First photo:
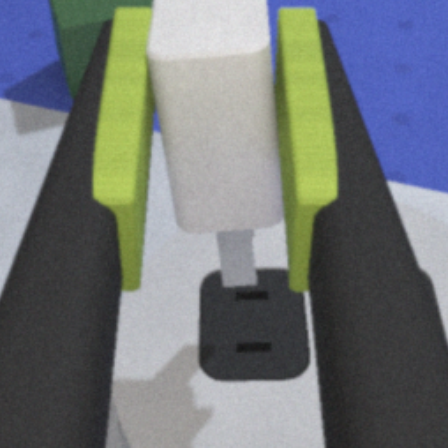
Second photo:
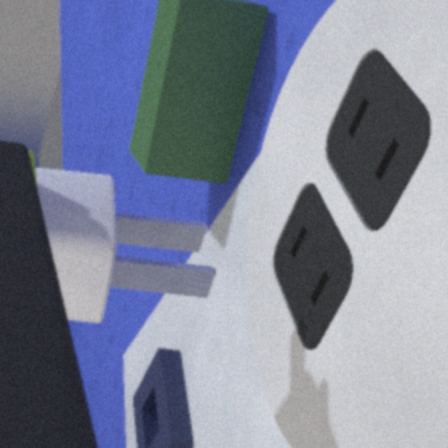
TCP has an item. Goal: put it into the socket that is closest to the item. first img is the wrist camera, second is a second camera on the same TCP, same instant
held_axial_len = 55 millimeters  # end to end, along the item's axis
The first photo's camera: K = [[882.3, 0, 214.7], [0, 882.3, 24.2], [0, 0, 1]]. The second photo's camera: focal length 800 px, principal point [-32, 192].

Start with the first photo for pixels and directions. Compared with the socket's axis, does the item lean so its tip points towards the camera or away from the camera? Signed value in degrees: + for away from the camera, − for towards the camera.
-4
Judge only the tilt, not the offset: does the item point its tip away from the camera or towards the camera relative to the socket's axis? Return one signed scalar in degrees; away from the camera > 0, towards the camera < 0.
-4
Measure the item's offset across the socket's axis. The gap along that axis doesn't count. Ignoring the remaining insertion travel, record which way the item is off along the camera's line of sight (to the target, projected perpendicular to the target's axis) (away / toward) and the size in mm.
Away, 0.7 mm
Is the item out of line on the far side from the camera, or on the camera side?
On the far side from the camera, 0.7 mm.
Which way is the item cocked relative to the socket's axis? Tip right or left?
Right
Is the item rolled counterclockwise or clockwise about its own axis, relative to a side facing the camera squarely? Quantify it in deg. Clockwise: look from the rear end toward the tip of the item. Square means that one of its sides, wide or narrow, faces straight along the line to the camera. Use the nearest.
Clockwise, 4 degrees
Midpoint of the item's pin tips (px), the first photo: [239, 259]
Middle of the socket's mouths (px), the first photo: [252, 320]
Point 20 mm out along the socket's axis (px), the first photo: [251, 255]
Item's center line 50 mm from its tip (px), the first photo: [211, 42]
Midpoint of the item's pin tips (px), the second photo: [207, 259]
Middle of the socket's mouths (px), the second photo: [308, 264]
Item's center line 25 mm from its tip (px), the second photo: [72, 244]
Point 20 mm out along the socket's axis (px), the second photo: [201, 251]
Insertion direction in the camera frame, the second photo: [0.99, 0.12, 0.04]
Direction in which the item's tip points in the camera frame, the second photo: [0.99, 0.11, -0.07]
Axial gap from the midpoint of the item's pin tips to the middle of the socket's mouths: 18.0 mm
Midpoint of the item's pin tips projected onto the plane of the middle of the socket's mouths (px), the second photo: [303, 270]
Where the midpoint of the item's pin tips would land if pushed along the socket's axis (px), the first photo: [241, 318]
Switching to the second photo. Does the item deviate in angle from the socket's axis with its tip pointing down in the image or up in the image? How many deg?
0 degrees
